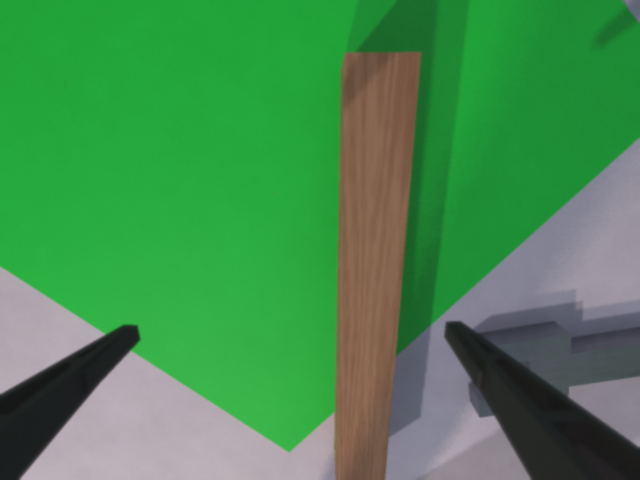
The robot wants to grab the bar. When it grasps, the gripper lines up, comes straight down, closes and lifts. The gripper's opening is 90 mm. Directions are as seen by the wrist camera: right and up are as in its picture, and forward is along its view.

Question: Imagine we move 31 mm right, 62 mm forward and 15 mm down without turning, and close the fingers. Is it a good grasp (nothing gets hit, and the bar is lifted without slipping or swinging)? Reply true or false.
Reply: false

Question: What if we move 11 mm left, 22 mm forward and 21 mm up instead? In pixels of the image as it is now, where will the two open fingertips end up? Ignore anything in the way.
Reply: (144, 256) and (389, 252)

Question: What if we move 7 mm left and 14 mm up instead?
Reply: (118, 285) and (422, 281)
